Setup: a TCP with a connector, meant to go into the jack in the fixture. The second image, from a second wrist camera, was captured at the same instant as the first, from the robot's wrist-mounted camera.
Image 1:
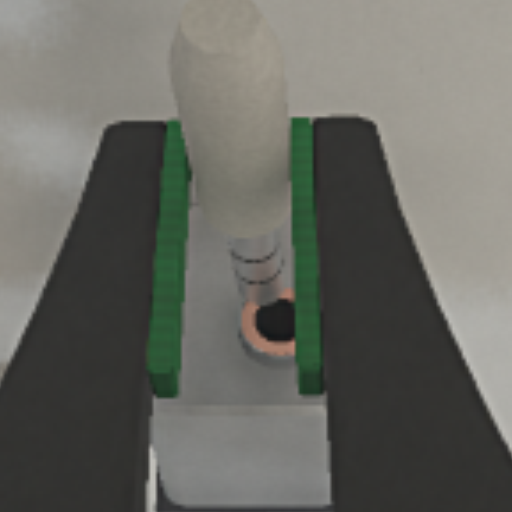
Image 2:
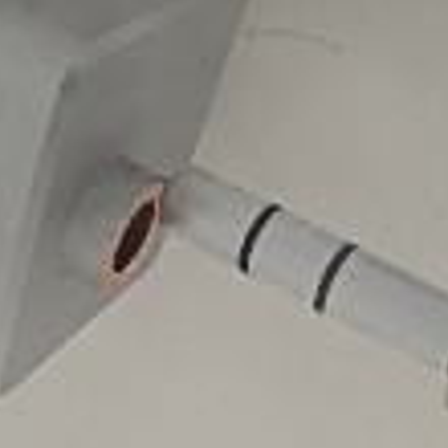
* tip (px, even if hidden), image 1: x=261, y=286
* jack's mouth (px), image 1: x=280, y=320
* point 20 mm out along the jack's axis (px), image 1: x=282, y=252
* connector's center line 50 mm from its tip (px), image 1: x=233, y=112
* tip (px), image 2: x=172, y=194
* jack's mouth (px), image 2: x=134, y=236
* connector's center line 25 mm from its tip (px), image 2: x=422, y=321
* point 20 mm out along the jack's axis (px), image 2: x=340, y=343
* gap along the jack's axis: 0.4 mm
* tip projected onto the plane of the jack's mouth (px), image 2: x=168, y=192
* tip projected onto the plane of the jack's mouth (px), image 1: x=261, y=287
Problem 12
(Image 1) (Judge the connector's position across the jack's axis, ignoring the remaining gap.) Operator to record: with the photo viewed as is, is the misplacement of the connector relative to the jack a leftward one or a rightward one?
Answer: Leftward
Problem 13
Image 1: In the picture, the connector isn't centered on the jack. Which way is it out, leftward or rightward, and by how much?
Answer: Leftward, 2.6 mm
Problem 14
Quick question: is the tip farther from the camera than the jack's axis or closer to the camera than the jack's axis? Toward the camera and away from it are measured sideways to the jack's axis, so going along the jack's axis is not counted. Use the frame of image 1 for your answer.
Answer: farther
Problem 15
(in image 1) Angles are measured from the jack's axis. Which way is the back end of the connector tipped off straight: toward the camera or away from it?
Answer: The back end is tipped toward the camera.
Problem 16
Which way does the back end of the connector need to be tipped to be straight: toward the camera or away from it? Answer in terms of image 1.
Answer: The back end needs to be tipped away from the camera.
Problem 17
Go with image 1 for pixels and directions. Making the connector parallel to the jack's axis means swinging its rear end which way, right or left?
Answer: right
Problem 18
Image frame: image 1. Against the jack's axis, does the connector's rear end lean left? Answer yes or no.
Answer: yes
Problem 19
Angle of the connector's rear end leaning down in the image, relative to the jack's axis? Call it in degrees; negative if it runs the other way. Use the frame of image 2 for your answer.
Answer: 0
